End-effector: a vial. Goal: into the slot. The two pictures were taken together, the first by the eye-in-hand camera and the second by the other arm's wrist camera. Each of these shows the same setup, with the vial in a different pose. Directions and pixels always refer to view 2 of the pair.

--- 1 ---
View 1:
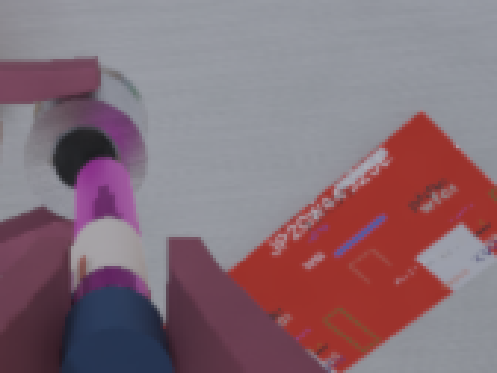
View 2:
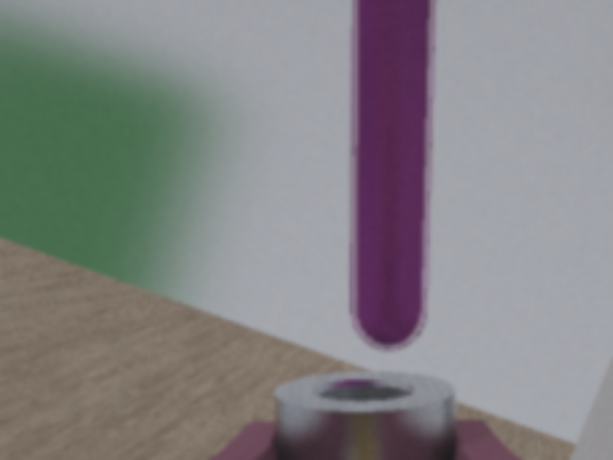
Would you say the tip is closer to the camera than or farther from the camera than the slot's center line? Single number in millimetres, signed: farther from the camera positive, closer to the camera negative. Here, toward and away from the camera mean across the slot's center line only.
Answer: 3.5
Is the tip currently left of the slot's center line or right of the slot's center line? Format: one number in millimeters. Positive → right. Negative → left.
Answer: 3.7
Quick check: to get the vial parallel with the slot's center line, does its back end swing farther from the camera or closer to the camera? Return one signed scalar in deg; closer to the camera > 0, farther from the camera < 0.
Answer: 1
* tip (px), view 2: (387, 350)
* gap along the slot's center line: 5.5 mm

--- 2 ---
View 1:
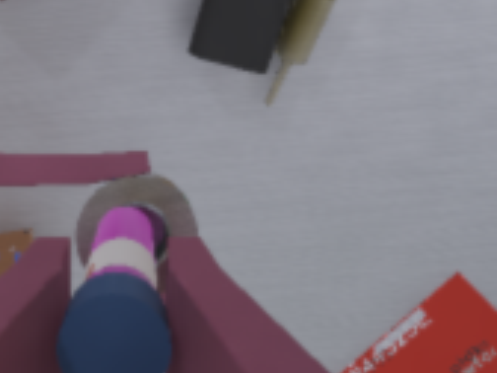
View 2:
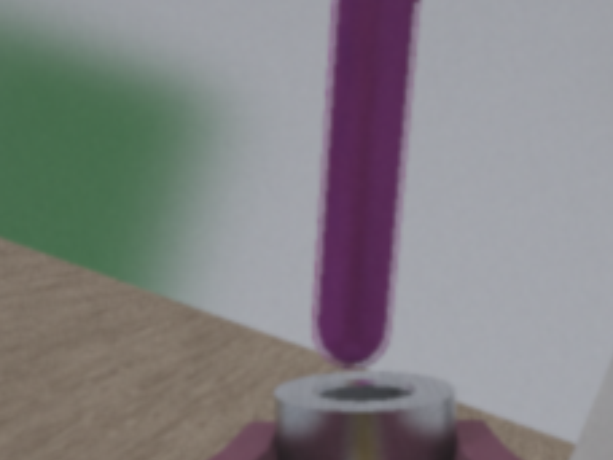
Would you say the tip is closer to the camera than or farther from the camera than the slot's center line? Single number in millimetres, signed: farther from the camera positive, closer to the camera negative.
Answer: -2.1
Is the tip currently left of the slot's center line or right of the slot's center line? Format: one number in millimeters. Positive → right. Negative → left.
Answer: -2.4
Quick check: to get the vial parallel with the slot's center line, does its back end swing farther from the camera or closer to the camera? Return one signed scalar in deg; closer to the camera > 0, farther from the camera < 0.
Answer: -1
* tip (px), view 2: (348, 368)
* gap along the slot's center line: 3.8 mm

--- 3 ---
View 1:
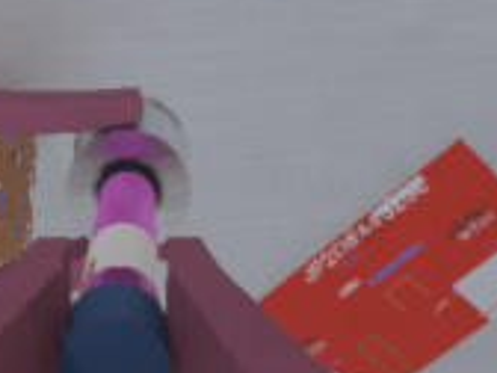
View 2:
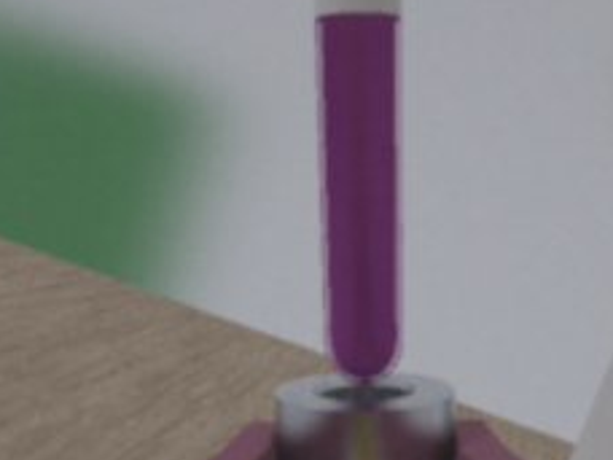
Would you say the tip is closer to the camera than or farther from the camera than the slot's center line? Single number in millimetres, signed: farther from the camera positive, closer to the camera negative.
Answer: 0.0
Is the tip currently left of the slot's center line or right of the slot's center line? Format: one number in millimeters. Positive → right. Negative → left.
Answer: 0.0
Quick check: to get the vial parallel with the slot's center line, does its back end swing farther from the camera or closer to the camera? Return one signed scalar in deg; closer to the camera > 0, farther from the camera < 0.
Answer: 0
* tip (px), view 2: (364, 382)
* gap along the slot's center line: 1.1 mm
